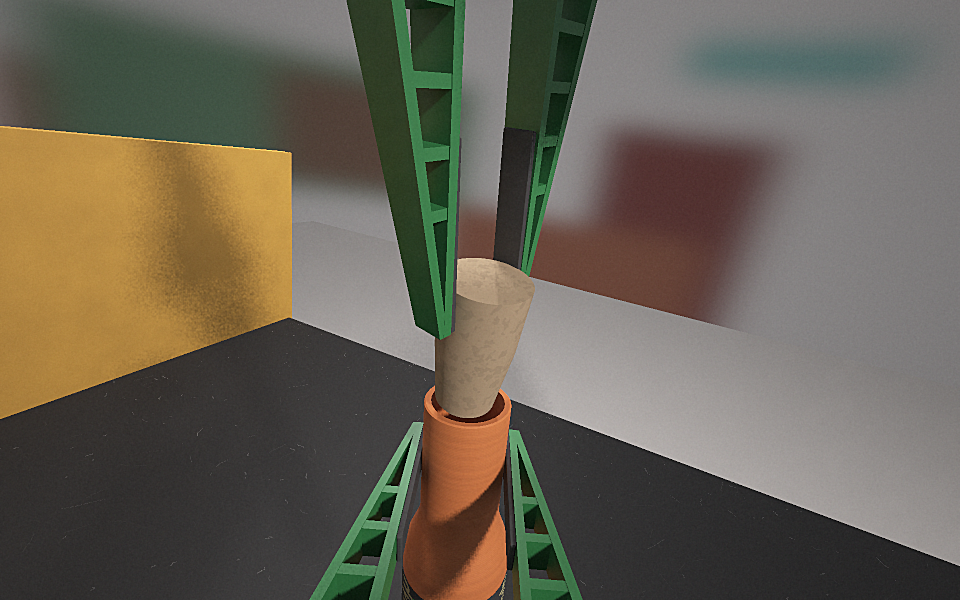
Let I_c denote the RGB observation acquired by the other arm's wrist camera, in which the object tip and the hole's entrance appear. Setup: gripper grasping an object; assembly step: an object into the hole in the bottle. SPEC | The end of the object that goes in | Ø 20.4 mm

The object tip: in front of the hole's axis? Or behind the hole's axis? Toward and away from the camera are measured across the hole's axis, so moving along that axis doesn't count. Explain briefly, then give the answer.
Leading end at x=464, y=395, hole at x=468, y=400
Gap along the axis ≈ 2.9 mm
Pushed straight in, it lands at x=464, y=404
Its miss has a component of 4.7 px toward the viewer
Scale that way ≈ 2.06 px/mm
Offset = 4.7 / 2.06 = 2.3 mm
Answer: In front
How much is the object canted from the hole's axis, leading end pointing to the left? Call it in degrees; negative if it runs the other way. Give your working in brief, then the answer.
Leading end at x=464, y=395
30 mm back along its center line: x=483, y=302
If it were straight, that would be at x=472, y=291
The difference has a component of 11.5 px to the right
At about 4.14 px/mm, that's 11.5 / 4.14 = 2.8 mm
Its back end leans asin(2.8 / 30) = 5° that way, so its leading end points to the left
Answer: +5
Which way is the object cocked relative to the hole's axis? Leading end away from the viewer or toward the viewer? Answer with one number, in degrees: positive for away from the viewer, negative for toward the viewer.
+11
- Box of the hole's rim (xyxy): [431, 380, 504, 422]
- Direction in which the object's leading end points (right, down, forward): [-0.17, 0.85, 0.51]
